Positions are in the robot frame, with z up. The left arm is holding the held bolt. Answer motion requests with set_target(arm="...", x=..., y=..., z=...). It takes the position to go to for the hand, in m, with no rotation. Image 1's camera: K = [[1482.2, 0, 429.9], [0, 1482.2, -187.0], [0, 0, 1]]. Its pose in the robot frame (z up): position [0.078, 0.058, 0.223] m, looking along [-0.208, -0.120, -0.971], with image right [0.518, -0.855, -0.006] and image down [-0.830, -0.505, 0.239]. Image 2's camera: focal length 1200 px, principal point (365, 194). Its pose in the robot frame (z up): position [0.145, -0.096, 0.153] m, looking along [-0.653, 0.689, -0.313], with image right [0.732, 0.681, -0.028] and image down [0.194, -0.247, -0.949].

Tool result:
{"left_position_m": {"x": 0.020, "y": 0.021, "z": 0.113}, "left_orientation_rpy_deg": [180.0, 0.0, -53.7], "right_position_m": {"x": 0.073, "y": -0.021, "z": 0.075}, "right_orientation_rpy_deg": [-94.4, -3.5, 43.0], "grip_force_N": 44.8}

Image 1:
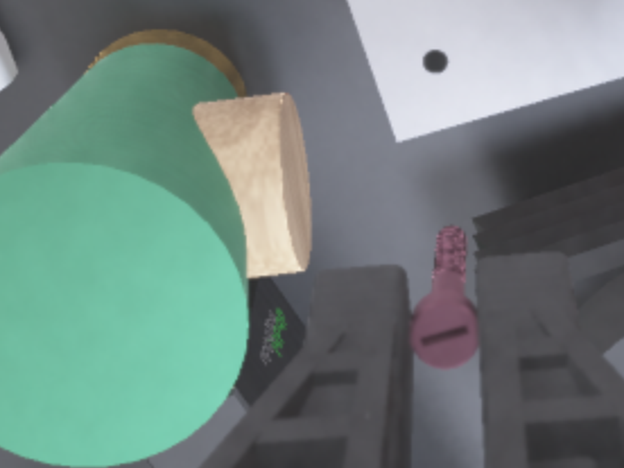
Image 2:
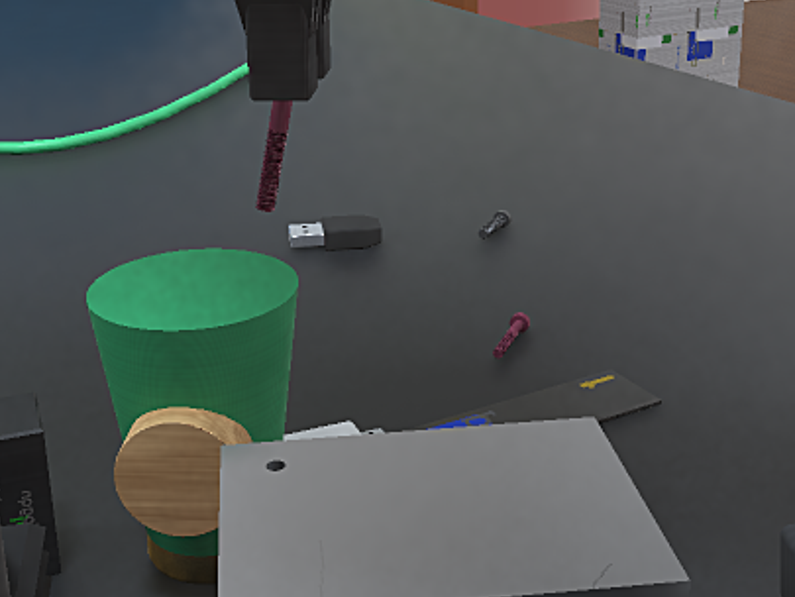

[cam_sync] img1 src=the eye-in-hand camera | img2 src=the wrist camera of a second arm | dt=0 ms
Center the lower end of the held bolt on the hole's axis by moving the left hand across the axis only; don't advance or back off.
set_target(arm="left", x=0.018, y=0.022, z=0.113)

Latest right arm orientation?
[-94.4, -3.5, 43.0]

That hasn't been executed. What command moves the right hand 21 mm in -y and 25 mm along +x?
set_target(arm="right", x=0.098, y=-0.042, z=0.075)
